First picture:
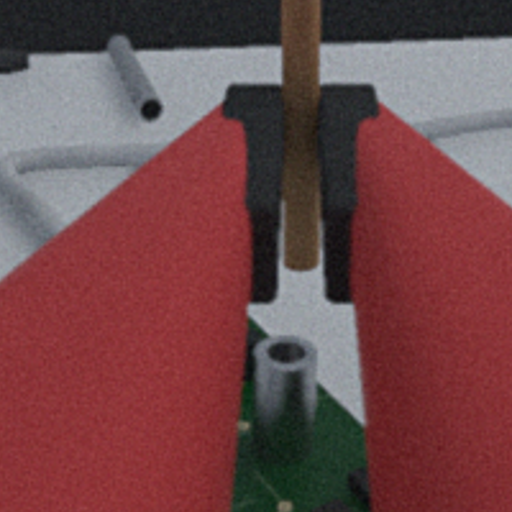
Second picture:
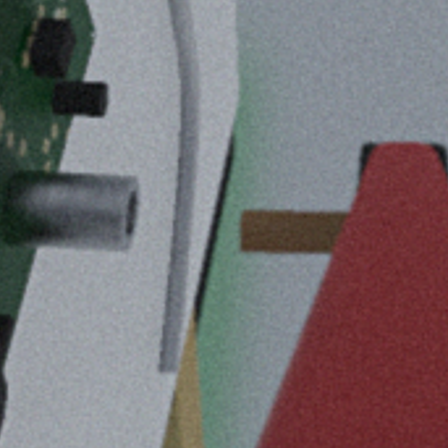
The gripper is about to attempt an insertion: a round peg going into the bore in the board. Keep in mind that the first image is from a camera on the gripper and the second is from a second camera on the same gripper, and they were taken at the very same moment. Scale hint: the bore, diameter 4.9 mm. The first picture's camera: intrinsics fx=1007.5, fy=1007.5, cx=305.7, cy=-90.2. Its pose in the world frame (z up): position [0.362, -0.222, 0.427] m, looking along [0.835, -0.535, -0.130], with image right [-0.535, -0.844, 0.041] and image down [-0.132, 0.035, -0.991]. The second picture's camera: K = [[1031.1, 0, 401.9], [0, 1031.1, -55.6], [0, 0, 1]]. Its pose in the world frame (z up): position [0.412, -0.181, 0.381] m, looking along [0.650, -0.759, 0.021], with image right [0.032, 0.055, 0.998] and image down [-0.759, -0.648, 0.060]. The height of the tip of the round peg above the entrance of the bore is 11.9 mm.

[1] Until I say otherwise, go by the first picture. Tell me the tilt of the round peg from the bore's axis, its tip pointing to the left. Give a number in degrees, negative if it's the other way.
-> -2
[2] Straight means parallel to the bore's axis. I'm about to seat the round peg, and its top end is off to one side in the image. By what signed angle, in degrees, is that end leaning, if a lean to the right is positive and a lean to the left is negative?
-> -2°
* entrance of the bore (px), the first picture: (286,352)
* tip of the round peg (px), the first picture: (301,263)
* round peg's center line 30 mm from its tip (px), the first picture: (300,25)
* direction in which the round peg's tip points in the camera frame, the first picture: [0.00, 0.99, 0.13]
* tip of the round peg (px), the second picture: (242,231)
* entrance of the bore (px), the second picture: (131,213)
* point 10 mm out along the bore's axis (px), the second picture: (225,218)
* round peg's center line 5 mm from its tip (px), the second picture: (288,231)
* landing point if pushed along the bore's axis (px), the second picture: (131,225)
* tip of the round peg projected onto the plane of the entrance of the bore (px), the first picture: (297,353)
